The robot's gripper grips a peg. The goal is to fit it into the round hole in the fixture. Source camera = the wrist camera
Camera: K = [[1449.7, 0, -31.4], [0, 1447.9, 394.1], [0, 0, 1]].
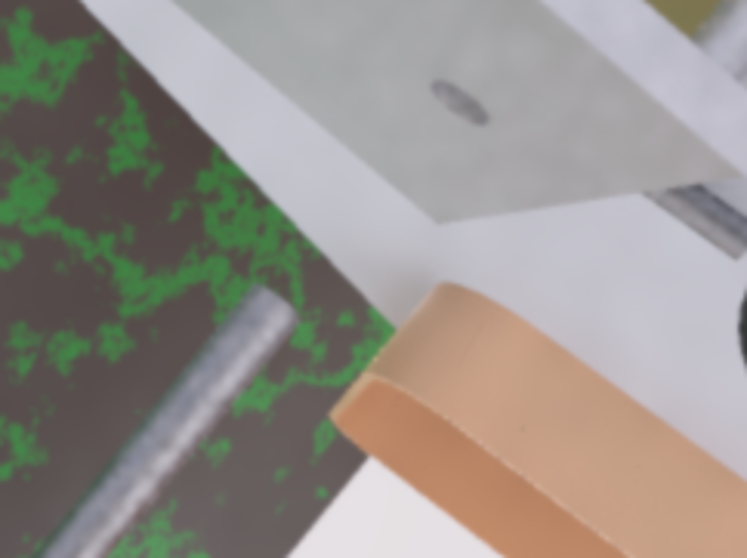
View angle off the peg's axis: 81°
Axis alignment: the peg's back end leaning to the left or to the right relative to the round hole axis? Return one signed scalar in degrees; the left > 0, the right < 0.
0
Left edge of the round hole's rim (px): (431, 82)
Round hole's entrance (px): (459, 103)
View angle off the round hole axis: 71°
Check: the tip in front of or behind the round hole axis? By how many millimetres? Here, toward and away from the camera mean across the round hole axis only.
1.6 mm behind
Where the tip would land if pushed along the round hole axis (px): (443, 98)
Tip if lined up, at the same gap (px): (291, 309)
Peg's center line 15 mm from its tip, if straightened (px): (175, 426)
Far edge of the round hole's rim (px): (452, 112)
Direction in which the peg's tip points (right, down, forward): [0.63, -0.78, -0.02]
